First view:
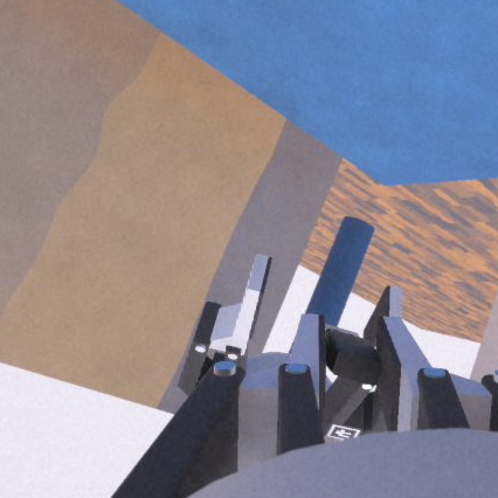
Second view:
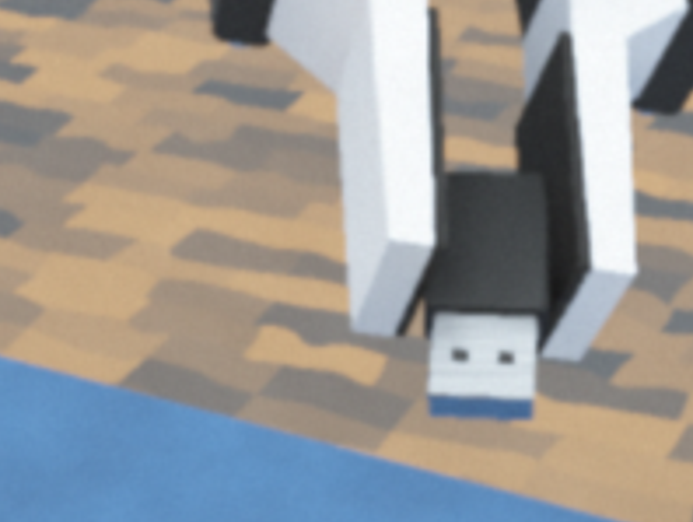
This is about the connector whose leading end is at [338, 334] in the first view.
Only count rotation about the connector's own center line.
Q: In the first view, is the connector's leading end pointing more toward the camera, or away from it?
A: Away
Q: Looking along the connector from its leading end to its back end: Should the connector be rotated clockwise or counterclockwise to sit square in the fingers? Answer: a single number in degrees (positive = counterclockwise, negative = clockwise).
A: -16.1
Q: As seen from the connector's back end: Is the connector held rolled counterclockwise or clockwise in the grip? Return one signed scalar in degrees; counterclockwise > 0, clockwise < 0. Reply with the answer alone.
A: -16.1
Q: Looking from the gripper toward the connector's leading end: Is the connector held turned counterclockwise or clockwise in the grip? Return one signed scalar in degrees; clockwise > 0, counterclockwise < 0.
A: +16.1
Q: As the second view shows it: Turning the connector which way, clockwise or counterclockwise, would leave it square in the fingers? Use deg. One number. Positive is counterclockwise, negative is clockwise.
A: -16.1
